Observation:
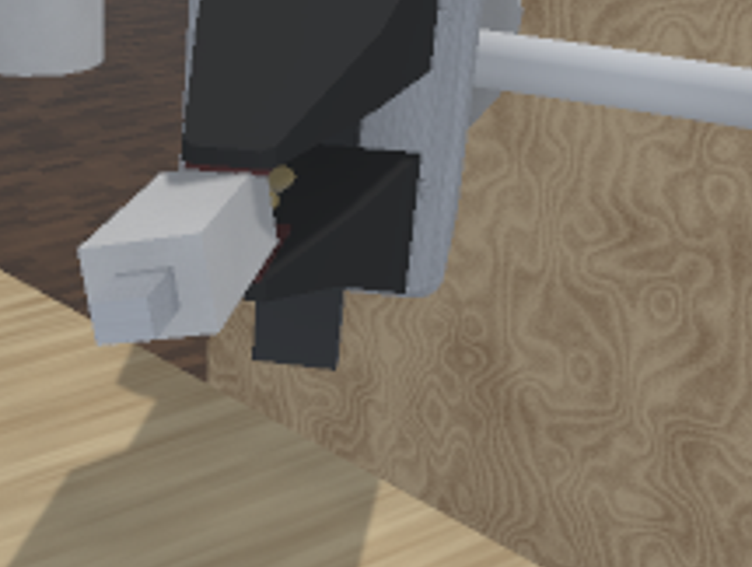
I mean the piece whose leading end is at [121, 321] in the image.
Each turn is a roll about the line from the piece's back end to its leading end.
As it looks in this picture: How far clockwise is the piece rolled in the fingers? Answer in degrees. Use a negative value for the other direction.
-14
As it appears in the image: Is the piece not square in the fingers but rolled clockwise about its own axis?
No
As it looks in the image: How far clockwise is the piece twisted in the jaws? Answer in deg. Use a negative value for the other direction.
-14
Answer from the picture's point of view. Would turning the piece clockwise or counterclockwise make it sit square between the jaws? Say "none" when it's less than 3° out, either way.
Clockwise
